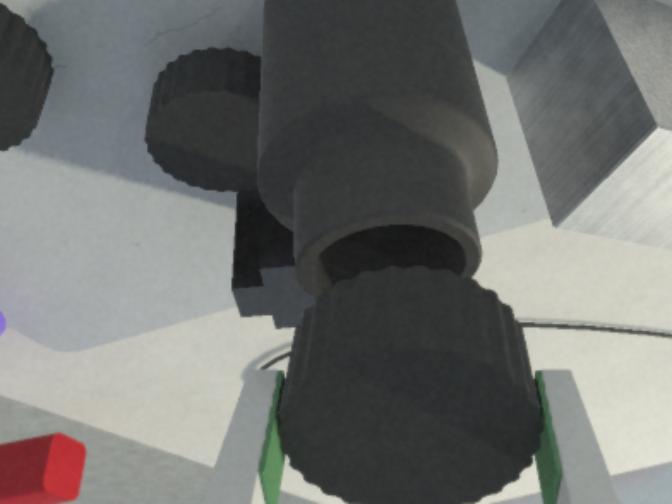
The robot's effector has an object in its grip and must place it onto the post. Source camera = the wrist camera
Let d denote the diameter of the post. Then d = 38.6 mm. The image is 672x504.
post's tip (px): (389, 270)
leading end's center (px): (408, 354)
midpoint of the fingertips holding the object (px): (409, 395)
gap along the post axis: 17.8 mm
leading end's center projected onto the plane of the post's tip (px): (398, 274)

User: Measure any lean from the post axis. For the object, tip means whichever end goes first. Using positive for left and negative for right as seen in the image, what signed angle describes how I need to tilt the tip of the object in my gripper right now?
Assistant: 5°

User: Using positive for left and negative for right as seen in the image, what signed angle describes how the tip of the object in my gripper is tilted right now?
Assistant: -5°

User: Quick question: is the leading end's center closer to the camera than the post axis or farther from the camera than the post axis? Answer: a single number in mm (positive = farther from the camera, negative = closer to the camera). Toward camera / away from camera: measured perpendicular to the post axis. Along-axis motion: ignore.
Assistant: 1.9

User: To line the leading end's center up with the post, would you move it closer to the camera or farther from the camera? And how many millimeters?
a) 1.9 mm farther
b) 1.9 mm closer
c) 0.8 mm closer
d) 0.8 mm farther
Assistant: b

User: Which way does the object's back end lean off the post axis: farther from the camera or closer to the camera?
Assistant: closer

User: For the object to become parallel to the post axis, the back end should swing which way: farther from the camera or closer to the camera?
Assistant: farther

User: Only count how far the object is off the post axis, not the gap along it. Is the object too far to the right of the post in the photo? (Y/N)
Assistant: Y
